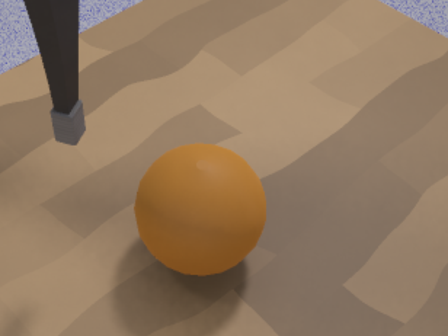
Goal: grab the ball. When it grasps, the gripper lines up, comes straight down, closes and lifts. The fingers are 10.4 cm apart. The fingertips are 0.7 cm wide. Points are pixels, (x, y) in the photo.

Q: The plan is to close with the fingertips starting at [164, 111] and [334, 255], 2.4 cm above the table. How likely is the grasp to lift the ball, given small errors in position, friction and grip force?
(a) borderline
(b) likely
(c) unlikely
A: c
